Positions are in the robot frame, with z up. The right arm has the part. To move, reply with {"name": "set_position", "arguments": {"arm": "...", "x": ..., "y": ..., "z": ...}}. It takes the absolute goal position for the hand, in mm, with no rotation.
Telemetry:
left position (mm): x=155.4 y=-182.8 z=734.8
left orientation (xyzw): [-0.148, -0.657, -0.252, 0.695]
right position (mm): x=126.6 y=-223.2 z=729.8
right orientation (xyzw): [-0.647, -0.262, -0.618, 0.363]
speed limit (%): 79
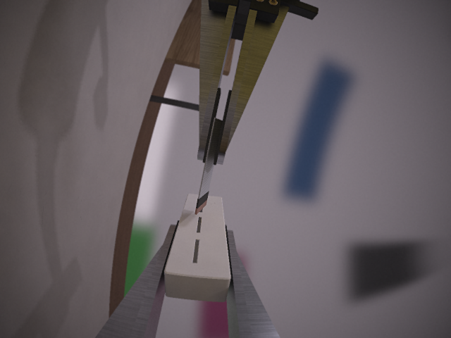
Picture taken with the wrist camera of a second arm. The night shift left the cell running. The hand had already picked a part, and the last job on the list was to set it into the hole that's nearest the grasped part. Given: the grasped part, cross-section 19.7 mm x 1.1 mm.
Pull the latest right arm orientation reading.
[-0.647, -0.262, -0.618, 0.363]
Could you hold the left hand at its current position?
{"name": "set_position", "arguments": {"arm": "left", "x": 155.4, "y": -182.8, "z": 734.8}}
